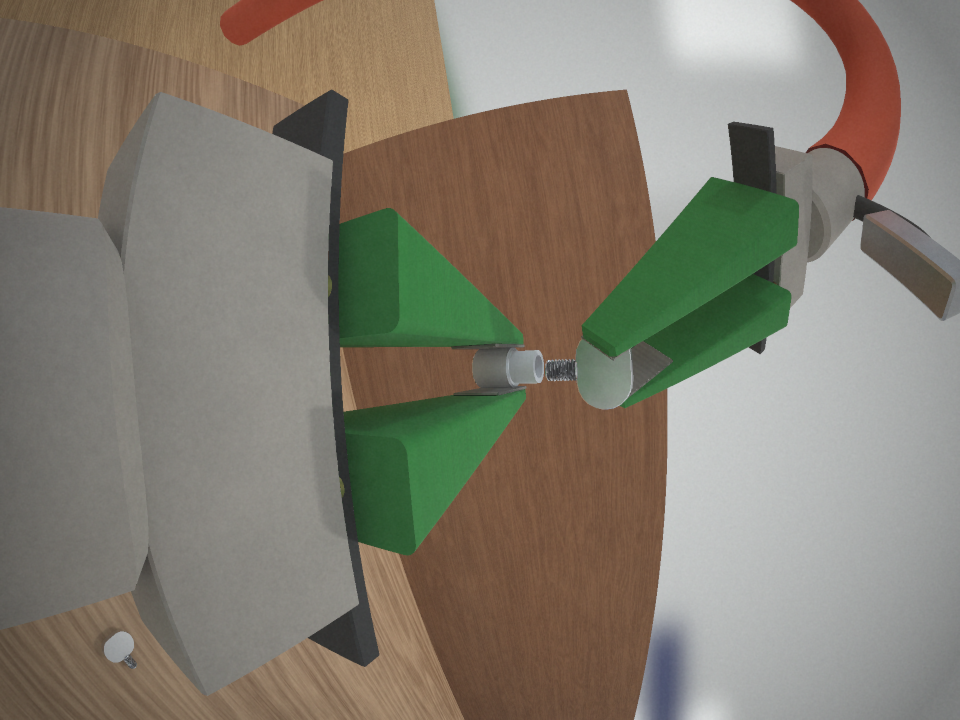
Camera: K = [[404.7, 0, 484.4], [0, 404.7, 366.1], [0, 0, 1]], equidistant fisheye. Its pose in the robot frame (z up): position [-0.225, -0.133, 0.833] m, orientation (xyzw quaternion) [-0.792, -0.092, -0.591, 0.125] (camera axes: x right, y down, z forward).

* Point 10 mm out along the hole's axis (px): (565, 365)
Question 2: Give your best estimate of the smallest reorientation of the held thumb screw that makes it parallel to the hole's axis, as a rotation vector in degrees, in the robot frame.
[0, 0, 0]
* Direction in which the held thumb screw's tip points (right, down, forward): [-0.89, 0.03, 0.45]
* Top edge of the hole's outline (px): (538, 354)
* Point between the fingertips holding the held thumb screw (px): (601, 370)
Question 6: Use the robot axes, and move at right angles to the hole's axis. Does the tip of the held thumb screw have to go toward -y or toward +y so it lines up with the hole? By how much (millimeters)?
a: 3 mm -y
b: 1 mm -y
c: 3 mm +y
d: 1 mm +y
d
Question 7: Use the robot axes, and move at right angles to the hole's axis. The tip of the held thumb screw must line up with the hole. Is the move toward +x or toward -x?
-x
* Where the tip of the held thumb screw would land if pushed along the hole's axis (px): (540, 370)
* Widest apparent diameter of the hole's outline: 23 px
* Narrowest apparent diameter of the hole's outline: 8 px
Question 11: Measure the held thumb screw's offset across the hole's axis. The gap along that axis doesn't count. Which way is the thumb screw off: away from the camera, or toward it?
away
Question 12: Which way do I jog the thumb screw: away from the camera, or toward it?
toward
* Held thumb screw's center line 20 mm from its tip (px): (601, 368)
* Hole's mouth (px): (538, 366)
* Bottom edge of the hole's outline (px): (539, 378)
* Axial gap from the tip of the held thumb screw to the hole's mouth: 3 mm
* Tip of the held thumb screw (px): (547, 370)
